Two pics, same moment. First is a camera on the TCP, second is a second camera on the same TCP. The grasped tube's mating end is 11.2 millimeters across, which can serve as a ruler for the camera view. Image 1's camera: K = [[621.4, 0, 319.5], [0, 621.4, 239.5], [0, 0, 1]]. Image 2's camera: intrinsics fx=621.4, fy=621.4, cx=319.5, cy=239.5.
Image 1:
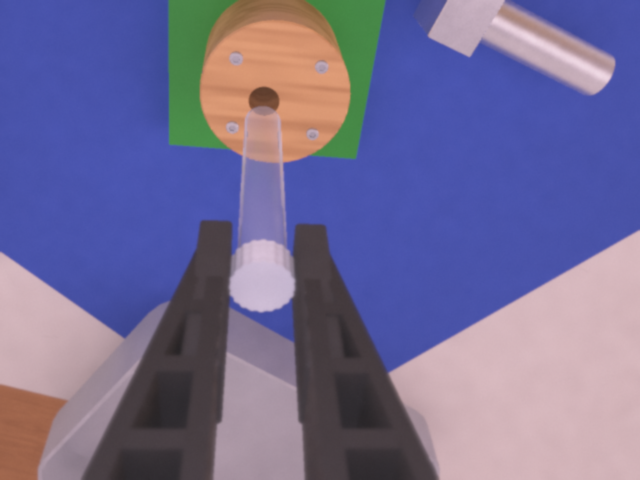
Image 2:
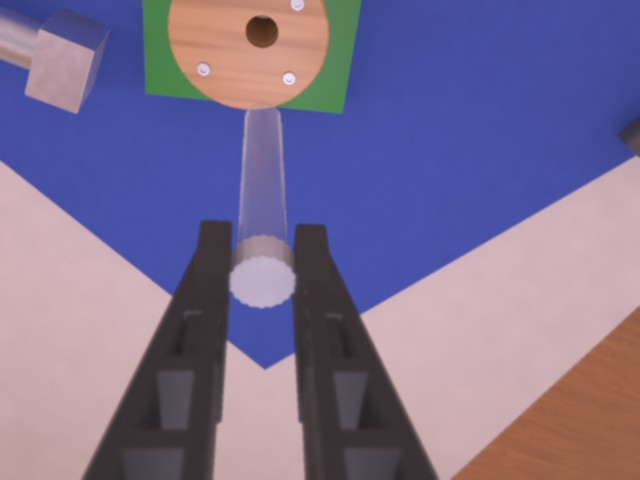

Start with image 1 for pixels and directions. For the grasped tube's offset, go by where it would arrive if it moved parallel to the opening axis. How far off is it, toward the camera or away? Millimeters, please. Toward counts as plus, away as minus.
+12.2 mm
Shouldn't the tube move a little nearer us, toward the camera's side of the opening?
No
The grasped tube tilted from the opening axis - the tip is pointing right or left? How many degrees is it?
right, 1°
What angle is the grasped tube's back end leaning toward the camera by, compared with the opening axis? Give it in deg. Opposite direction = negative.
-1
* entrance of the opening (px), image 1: (264, 101)
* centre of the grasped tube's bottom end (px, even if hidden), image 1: (262, 121)
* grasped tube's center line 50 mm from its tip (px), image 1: (262, 209)
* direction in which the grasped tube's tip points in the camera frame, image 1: [-0.07, -0.59, 0.80]
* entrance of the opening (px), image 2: (261, 31)
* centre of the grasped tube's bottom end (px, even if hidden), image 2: (263, 118)
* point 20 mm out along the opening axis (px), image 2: (260, 51)
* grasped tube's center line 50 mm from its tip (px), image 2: (262, 205)
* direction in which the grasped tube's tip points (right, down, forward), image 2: [-0.07, -0.59, 0.80]
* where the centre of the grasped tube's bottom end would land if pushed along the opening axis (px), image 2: (265, 65)
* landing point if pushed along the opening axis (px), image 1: (261, 70)
